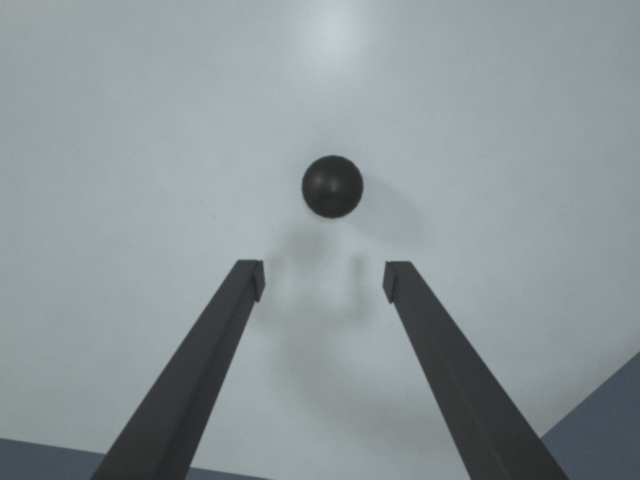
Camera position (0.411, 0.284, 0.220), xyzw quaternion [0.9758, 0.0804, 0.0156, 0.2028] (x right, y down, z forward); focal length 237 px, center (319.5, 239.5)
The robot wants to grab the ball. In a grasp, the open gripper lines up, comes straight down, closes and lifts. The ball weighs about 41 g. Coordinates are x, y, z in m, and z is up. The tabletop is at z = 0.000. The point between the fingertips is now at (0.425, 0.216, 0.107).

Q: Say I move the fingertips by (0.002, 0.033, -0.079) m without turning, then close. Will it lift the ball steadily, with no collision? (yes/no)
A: yes
